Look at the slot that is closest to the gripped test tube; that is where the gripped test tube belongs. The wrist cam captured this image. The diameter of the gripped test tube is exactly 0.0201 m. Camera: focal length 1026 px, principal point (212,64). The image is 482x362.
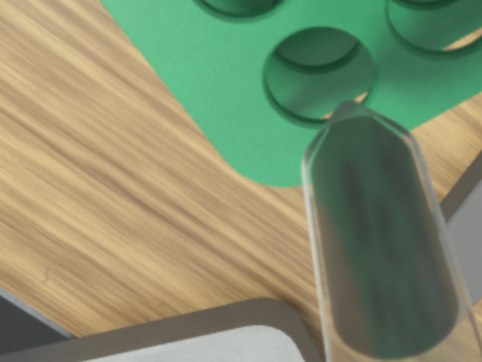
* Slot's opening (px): (320,78)
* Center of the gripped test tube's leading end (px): (349,111)
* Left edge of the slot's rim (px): (266,85)
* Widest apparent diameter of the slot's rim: 110 px
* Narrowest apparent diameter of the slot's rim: 97 px
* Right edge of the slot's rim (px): (375,71)
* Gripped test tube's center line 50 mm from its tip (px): (392,297)
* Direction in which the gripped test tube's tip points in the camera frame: [0.00, -0.47, 0.88]
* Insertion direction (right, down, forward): [0.04, -0.44, 0.90]
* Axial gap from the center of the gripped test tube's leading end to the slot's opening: 8.9 mm
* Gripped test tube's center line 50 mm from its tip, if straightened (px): (376,287)
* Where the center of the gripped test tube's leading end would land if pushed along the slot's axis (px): (345,88)
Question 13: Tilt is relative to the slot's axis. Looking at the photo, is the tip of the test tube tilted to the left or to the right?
To the left.
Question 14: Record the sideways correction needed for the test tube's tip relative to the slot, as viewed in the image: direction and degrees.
Right, 2°
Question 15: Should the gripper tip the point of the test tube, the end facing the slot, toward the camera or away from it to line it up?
Away from it
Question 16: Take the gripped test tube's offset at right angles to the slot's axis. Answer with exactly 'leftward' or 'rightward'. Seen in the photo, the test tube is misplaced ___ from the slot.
rightward
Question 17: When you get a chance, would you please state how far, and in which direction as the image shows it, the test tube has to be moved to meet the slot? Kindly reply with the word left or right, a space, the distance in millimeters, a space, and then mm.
left 4.4 mm
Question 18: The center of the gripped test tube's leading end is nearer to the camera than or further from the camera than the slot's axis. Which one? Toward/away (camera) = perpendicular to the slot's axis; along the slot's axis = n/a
Further
